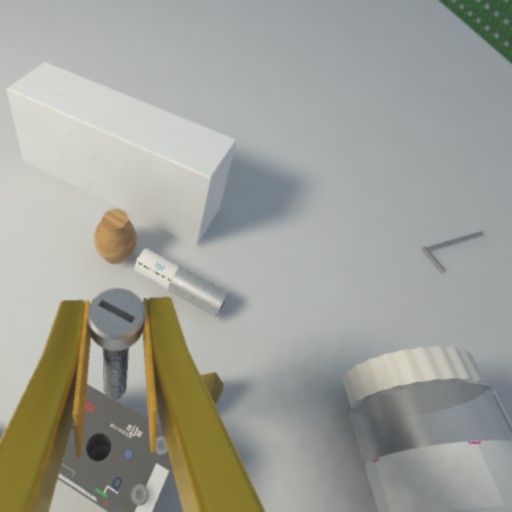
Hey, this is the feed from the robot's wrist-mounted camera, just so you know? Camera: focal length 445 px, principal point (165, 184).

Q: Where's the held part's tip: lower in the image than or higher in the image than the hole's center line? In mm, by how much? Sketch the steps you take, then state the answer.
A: Bottom at (115, 388), hole at (98, 447)
Gap along the axis ≈ 13.1 mm
Pushed straight in, it lands at (115, 399)
Its miss has a component of 47.5 px up in the image
Scale that way ≈ 3.1 px/mm
Offset = 47.5 / 3.1 = 15.3 mm
Answer: 15.3 mm higher
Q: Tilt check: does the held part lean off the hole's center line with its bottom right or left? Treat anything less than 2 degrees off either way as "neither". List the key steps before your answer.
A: Bottom at (115, 388)
50 mm back along its center line: (116, 315)
If it were straight, that would be at (112, 325)
The difference has a component of 3.3 px right
At about 3.79 px/mm, that's 3.3 / 3.79 = 0.9 mm
Its upper end leans asin(0.9 / 50) = 1° that way, so its bottom points left
Answer: neither
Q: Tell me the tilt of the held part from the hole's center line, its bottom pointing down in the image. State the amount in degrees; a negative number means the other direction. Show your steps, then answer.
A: Bottom at (115, 388)
50 mm back along its center line: (116, 315)
If it were straight, that would be at (112, 325)
The difference has a component of 10.3 px up in the image
At about 3.59 px/mm, that's 10.3 / 3.59 = 2.9 mm
Its upper end leans asin(2.9 / 50) = 3° that way, so its bottom points down in the image
Answer: 3
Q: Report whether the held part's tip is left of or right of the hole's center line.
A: Right
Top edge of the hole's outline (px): (100, 433)
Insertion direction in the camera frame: [-0.07, 0.67, 0.74]
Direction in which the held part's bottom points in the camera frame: [-0.09, 0.71, 0.70]
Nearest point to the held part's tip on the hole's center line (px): (97, 437)
